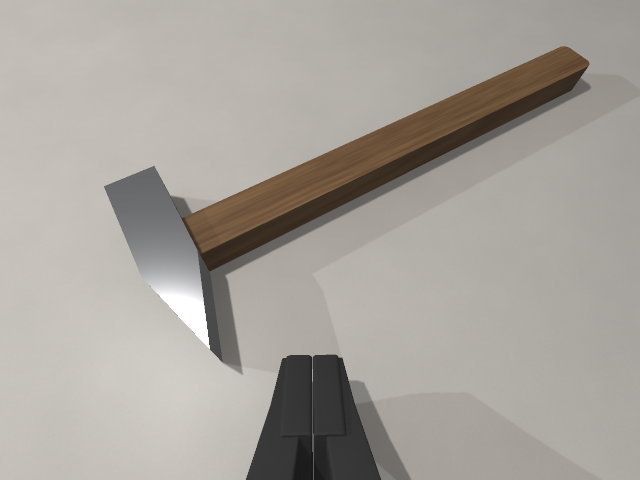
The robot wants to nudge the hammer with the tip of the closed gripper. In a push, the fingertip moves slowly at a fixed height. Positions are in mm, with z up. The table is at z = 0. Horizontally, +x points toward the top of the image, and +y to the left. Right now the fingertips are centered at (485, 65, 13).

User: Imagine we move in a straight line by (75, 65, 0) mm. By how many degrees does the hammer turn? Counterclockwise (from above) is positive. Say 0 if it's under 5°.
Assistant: -29
